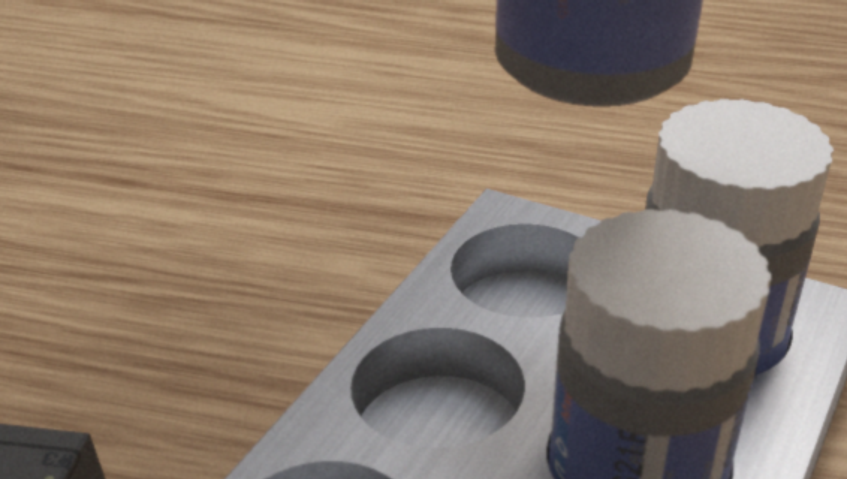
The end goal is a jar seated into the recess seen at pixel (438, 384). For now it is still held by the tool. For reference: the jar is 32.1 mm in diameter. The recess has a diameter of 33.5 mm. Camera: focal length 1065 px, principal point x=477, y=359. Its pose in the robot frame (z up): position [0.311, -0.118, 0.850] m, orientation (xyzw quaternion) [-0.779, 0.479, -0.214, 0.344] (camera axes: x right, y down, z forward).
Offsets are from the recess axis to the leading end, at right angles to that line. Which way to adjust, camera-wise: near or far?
Near.
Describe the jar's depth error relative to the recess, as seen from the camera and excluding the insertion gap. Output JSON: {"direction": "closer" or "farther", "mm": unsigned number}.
{"direction": "farther", "mm": 14.5}
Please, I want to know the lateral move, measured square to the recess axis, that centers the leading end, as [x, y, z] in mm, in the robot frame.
[-23.8, 17.3, 0.0]
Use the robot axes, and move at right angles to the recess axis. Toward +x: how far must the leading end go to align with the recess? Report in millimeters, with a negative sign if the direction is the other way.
-23.8
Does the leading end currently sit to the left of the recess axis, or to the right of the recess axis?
Right
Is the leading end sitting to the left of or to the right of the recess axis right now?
Right
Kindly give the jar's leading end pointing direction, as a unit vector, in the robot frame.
[0.01, 0.02, -1.00]
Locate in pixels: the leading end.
x=592, y=62
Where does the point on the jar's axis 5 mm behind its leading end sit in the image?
x=594, y=34
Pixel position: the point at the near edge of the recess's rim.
x=431, y=447
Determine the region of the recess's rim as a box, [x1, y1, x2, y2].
[351, 327, 525, 447]
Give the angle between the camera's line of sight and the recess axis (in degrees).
47°
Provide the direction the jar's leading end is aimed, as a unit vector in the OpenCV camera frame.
[-0.02, 0.73, 0.69]
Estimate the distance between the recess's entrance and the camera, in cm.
20.5 cm
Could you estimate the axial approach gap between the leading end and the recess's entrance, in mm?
59.9 mm
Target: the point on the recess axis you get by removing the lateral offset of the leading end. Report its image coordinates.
x=429, y=102
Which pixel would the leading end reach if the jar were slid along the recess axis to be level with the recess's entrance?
x=569, y=338
